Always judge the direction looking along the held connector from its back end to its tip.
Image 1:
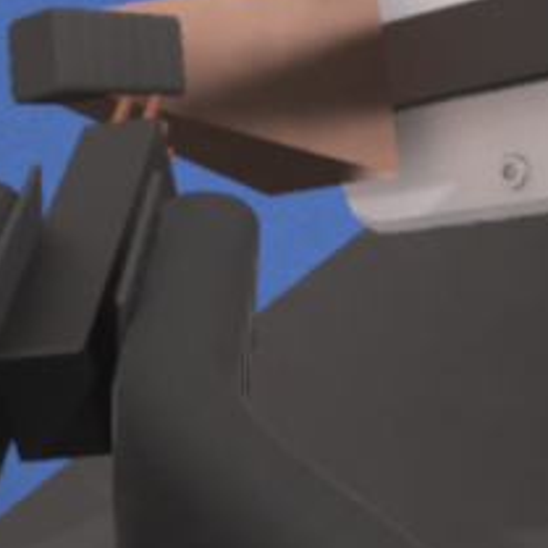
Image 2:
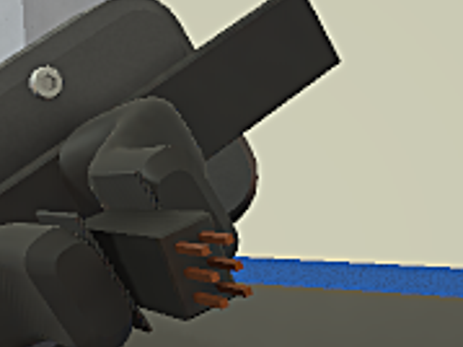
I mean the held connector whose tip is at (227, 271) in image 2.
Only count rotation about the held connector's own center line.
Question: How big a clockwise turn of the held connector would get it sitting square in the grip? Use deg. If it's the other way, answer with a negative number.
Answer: 12
